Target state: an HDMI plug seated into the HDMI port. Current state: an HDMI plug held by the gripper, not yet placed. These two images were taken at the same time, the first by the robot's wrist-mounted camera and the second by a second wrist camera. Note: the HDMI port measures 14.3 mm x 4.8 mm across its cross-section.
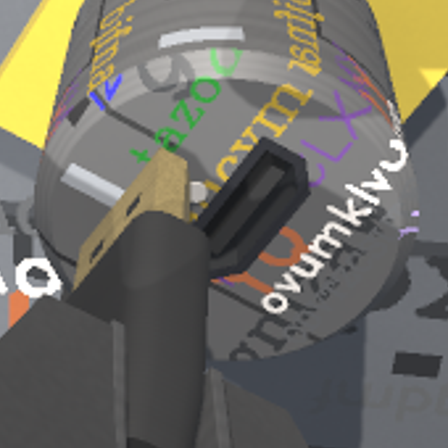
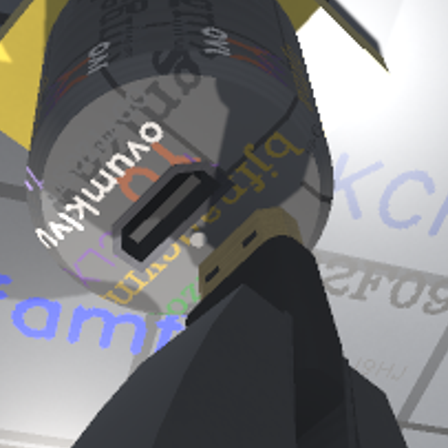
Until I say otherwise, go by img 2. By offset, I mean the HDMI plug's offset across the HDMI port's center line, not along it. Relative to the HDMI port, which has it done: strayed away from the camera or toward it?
away
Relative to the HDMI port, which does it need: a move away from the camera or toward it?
toward
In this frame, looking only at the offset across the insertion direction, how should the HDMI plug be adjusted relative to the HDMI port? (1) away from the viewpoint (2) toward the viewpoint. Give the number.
2
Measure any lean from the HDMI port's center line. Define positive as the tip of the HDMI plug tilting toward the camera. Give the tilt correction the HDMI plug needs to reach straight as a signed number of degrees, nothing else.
3
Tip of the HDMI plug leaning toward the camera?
No
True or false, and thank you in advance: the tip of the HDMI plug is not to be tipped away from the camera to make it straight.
True
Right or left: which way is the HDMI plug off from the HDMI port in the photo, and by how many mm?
Right, 9 mm
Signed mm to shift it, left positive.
9 mm
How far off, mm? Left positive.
-9 mm
